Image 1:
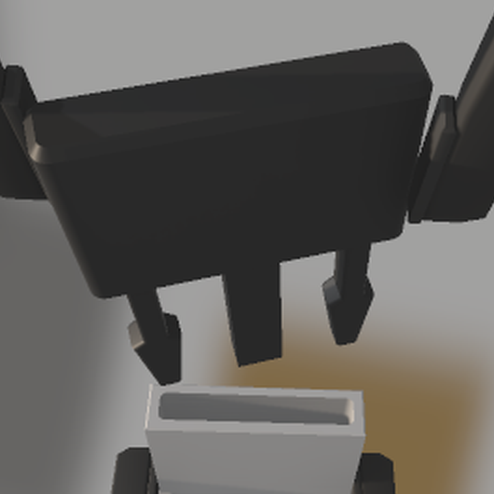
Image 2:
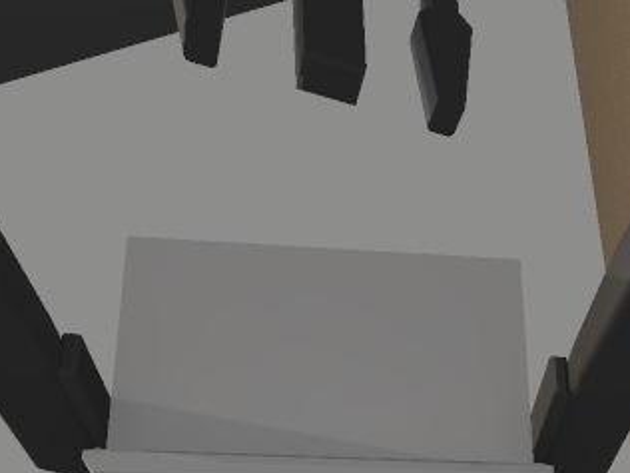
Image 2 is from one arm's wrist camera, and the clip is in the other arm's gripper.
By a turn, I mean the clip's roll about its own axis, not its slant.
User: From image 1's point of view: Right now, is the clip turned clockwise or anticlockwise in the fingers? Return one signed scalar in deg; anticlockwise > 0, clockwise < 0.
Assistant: 15
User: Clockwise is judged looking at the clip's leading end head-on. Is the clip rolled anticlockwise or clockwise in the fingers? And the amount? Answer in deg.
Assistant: Clockwise, 15°
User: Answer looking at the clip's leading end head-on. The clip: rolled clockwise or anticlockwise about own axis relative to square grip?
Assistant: Clockwise
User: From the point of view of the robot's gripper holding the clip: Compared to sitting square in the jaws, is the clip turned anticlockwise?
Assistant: Yes
